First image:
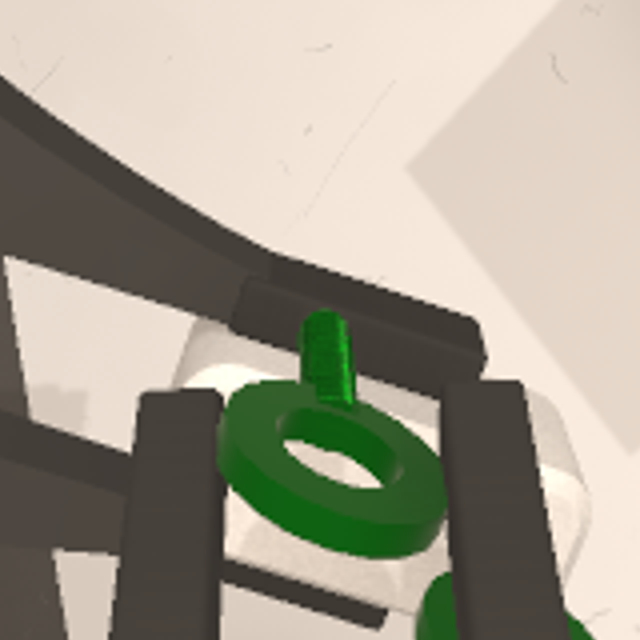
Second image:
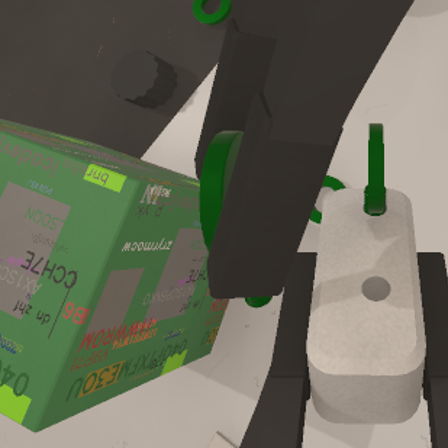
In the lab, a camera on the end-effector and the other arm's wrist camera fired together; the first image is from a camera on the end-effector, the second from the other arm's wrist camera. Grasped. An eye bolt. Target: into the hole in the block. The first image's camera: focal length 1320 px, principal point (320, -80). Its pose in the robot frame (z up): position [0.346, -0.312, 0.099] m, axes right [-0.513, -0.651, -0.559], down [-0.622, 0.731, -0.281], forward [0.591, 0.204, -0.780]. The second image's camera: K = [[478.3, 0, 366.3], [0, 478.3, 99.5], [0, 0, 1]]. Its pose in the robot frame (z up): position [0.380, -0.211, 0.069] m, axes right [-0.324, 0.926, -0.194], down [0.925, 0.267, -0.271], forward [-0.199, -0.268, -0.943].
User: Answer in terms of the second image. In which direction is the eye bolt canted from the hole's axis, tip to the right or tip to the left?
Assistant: Right
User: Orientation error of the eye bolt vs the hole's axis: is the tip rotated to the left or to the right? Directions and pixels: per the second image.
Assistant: Right
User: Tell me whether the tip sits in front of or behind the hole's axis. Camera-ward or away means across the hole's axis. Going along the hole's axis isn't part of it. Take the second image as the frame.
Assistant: In front
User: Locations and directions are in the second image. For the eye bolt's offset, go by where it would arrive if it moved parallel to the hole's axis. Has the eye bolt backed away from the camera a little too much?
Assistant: No
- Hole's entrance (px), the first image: (297, 510)
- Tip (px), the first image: (324, 333)
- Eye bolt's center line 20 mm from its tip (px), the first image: (329, 419)
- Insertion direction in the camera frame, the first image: [-0.01, -0.16, 0.99]
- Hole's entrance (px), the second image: (376, 288)
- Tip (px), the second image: (259, 296)
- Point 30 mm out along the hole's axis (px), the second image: (377, 186)
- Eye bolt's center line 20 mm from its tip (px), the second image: (242, 228)
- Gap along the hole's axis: 4 mm
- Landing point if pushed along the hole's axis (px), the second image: (261, 309)
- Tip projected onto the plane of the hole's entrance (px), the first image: (324, 316)
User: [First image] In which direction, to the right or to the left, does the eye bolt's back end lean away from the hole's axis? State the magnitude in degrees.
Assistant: 1 degree right
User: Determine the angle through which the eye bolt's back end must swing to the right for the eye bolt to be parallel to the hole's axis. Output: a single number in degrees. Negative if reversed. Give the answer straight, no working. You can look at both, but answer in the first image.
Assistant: -1
